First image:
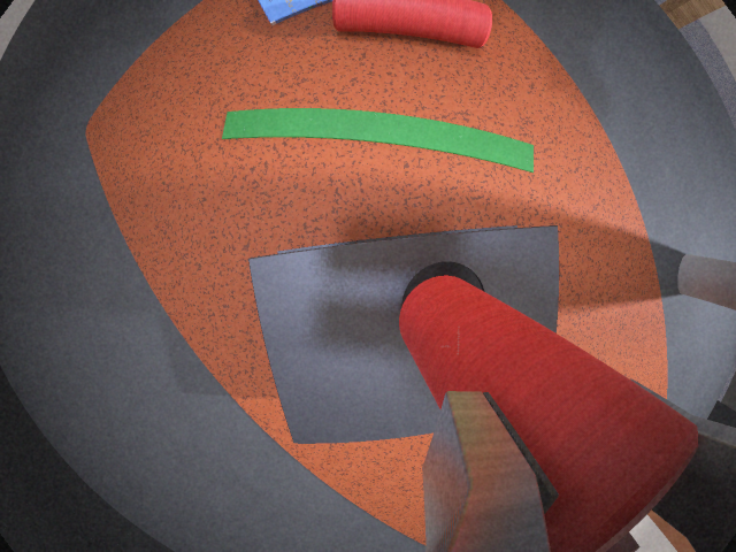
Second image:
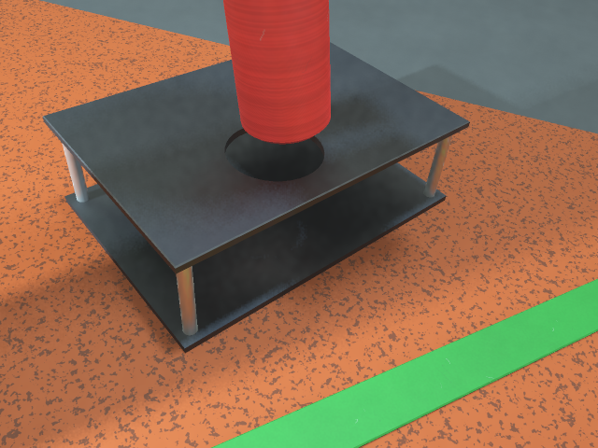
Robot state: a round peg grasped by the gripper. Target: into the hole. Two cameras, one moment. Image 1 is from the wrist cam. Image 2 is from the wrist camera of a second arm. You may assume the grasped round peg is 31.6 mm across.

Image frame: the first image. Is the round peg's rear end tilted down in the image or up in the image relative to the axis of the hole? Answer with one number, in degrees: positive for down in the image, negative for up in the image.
3
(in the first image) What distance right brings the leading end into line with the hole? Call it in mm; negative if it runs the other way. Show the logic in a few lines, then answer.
Leading end at (439, 316), hole at (445, 305)
Gap along the axis ≈ 10.1 mm
Pushed straight in, it lands at (433, 308)
Its miss has a component of 11.7 px left
Scale that way ≈ 2.37 px/mm
Offset = 11.7 / 2.37 = 4.9 mm
=> 4.9
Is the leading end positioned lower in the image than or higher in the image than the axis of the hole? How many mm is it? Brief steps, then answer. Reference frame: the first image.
Leading end at (439, 316), hole at (445, 305)
Gap along the axis ≈ 10.1 mm
Pushed straight in, it lands at (433, 308)
Its miss has a component of 3.0 px down in the image
Scale that way ≈ 2.39 px/mm
Offset = 3.0 / 2.39 = 1.3 mm
=> Lower, 1.3 mm
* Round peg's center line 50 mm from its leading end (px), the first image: (513, 393)
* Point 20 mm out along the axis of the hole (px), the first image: (460, 321)
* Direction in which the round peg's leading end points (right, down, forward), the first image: [-0.11, -0.21, 0.97]
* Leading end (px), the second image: (286, 121)
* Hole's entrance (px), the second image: (274, 150)
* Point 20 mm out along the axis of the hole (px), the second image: (277, 101)
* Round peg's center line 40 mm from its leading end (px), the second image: (277, 9)
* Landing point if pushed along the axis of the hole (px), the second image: (284, 144)
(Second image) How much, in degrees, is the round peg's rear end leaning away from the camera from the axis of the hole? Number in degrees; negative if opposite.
-1
